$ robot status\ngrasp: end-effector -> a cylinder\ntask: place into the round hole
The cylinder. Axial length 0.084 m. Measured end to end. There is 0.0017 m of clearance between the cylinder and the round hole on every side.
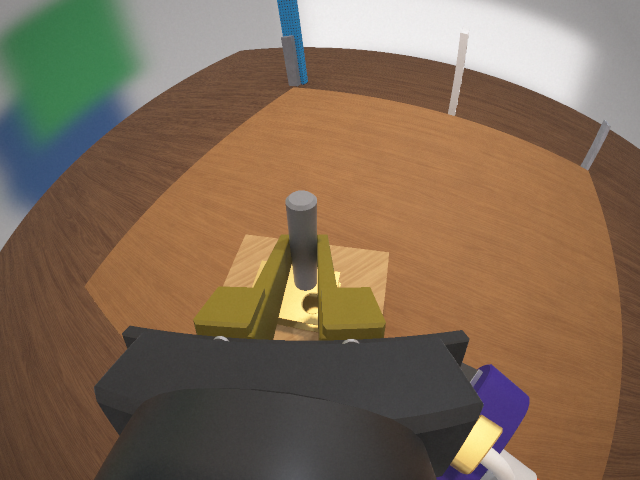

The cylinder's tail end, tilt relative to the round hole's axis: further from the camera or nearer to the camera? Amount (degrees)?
5° further
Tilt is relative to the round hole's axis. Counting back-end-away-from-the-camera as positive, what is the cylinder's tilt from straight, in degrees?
5 degrees
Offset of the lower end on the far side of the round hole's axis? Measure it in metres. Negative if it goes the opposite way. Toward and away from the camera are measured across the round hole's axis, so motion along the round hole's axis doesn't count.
-0.0071
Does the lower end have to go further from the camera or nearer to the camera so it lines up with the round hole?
Further
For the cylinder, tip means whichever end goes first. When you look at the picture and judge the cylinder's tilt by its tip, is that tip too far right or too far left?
The tip is too far left.
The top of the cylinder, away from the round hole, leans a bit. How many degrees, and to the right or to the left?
7° to the right
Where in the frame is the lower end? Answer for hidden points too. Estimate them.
[305, 282]
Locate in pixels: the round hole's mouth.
[312, 303]
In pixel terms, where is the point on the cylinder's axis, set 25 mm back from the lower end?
[304, 262]
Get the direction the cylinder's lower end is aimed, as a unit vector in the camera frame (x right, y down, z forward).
[-0.01, 0.69, 0.73]
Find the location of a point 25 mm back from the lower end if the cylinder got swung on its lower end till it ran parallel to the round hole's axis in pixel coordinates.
[301, 266]
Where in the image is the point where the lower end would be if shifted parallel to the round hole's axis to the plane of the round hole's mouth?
[313, 309]
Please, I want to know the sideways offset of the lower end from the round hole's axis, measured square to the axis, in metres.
0.0072
